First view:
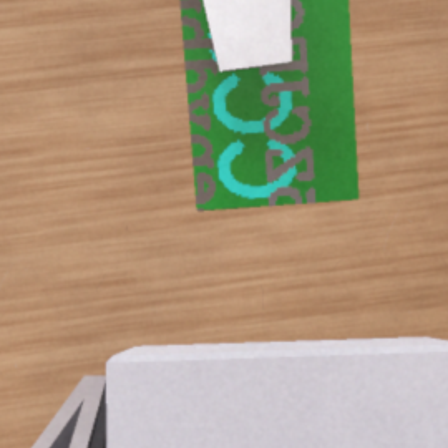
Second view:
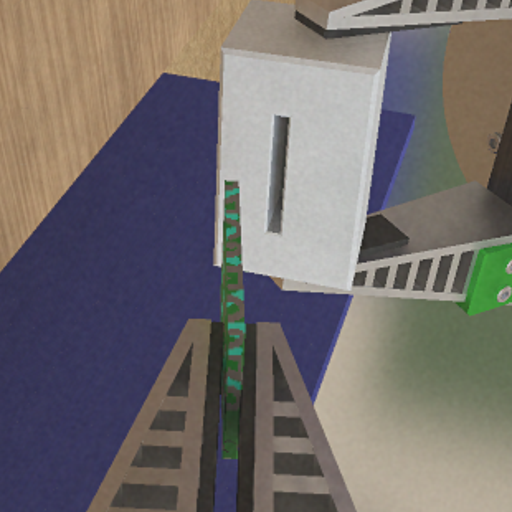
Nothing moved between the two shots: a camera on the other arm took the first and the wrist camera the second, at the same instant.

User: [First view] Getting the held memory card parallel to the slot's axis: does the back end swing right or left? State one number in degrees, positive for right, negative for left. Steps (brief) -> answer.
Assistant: Leading end at (277, 204)
20 mm back along its center line: (268, 68)
If it were straight, that would be at (274, 72)
The difference has a component of 4.8 px left
At about 6.78 px/mm, that's 4.8 / 6.78 = 0.7 mm
Its back end leans asin(0.7 / 20) = 2° that way, so its leading end points right
Final answer: 2

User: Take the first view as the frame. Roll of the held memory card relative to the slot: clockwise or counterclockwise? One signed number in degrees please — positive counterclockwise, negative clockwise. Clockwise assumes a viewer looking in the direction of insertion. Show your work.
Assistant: Across its leading end, its midline runs from (196, 210) to (358, 198)
Matched to the slot, that would run from (196, 210) to (358, 198)
So it's rolled about 0°
Final answer: 0

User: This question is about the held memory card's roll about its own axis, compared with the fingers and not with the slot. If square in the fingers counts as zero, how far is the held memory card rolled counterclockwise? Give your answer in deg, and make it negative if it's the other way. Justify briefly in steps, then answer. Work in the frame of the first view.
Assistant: Across its leading end, its midline runs from (196, 210) to (358, 198)
Square in the fingers, that would run from (196, 210) to (358, 198)
So it's rolled about 0°
Final answer: 0

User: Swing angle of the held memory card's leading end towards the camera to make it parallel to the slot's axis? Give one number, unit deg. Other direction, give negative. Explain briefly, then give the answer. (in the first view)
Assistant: If it were straight, the held memory card would be seen about 96° from end-on
It's seen about 81° from end-on
Its back end leans 96 - 81 = 15° towards the camera, so its leading end points away from the camera
Final answer: 15

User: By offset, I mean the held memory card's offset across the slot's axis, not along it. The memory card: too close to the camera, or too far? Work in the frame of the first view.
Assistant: Too far

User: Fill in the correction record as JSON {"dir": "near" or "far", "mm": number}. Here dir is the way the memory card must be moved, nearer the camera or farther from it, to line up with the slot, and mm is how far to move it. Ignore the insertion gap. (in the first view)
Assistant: {"dir": "near", "mm": 3.5}

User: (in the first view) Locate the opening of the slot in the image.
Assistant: (283, 344)

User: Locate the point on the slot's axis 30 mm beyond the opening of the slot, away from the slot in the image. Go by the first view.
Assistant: (277, 136)

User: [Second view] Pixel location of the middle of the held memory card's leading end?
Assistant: (229, 241)

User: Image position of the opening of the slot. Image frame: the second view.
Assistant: (276, 177)

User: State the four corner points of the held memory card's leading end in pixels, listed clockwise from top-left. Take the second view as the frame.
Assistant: (224, 179), (238, 179), (233, 297), (220, 297)

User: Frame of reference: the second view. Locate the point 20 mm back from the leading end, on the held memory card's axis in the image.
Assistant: (231, 332)

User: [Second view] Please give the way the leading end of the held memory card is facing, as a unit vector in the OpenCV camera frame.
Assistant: [-0.02, -0.56, 0.83]

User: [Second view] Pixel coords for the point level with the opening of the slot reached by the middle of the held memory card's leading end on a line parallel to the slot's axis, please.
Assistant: (257, 174)

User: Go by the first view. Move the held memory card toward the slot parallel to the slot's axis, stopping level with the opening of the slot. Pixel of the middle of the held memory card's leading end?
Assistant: (282, 343)
